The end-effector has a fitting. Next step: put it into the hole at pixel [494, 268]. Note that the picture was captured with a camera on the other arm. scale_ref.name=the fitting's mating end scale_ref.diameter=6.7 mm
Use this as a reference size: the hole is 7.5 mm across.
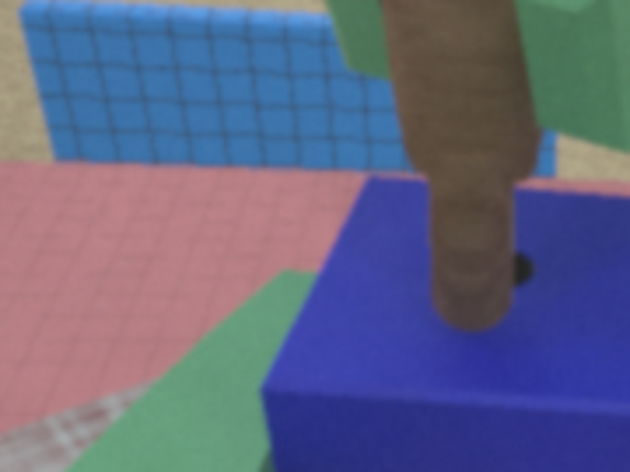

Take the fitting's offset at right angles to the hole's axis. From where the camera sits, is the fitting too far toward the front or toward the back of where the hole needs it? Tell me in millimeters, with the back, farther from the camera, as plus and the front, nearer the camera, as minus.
-9.1 mm
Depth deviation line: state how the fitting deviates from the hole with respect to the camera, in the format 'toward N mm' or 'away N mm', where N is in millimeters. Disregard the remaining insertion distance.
toward 9.1 mm
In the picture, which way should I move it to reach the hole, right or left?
right
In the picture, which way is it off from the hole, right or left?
left
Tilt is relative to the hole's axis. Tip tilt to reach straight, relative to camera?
4° toward the camera.
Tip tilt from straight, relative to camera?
4° away from the camera.
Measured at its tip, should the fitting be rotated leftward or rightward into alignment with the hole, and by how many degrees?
Rightward, 2°
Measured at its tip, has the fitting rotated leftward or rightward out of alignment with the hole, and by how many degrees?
Leftward, 2°
